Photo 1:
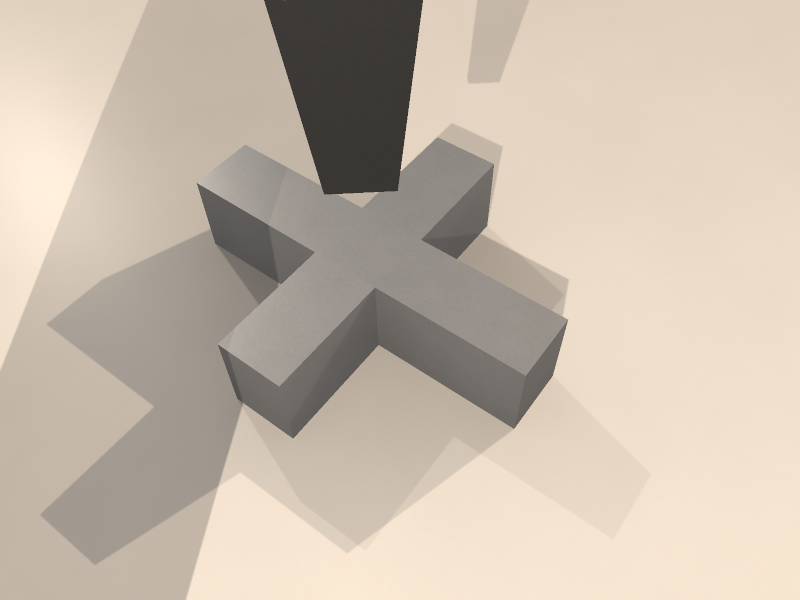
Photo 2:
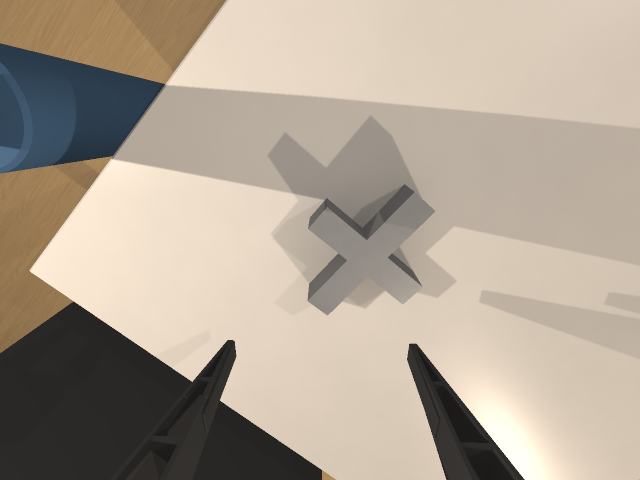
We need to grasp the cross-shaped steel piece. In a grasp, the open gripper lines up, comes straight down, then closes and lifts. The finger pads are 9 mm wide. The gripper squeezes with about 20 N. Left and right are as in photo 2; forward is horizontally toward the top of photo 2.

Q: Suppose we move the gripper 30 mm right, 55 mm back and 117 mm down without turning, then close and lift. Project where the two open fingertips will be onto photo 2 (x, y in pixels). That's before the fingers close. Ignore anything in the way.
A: (312, 305) and (401, 307)

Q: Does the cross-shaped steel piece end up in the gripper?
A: No.
